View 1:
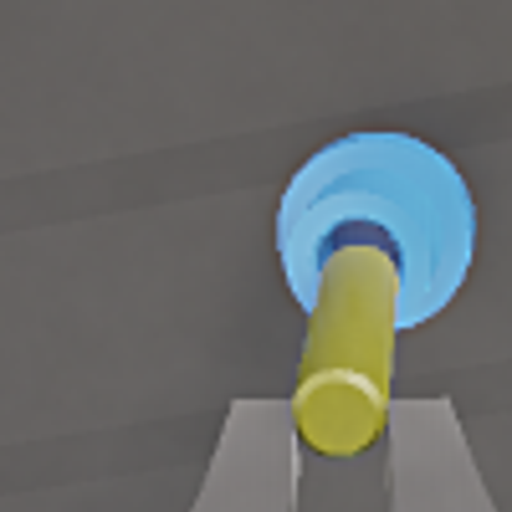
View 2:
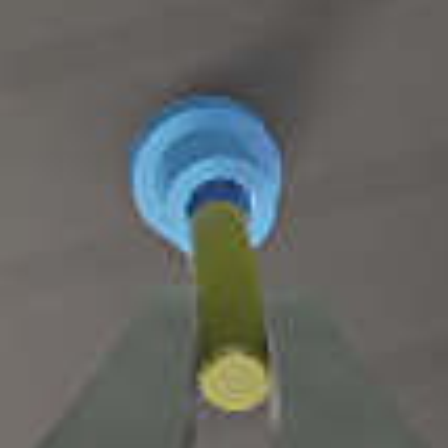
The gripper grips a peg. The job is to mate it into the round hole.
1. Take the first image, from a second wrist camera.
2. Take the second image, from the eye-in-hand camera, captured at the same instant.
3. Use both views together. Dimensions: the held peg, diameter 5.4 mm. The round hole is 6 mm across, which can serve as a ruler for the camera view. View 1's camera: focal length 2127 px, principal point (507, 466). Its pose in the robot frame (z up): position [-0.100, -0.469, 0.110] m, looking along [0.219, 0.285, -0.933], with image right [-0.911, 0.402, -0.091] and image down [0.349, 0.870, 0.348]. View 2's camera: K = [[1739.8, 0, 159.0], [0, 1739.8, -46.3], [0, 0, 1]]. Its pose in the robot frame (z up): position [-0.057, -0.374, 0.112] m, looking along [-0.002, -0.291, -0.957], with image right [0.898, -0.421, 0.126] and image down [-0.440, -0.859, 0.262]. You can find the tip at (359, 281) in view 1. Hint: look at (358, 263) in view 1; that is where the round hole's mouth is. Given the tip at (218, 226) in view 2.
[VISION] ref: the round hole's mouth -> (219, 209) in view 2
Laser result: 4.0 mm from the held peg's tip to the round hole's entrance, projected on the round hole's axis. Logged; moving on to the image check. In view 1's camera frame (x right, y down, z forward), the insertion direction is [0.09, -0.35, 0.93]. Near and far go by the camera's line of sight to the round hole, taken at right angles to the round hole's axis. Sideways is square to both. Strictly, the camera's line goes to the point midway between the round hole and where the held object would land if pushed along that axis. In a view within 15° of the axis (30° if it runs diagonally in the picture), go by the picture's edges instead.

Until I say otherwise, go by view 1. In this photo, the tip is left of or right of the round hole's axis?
Right
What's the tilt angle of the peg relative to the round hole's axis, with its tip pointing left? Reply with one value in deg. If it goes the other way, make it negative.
6
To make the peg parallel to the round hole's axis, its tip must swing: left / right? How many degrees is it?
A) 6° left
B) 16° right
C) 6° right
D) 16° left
C
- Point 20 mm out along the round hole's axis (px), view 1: (307, 347)
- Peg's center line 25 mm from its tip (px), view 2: (234, 361)
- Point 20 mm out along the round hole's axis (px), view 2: (259, 309)
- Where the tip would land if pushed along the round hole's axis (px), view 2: (211, 208)
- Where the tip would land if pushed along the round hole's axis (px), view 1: (368, 266)
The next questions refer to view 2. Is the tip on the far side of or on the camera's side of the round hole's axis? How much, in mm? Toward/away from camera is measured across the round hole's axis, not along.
Camera's side, 0.4 mm
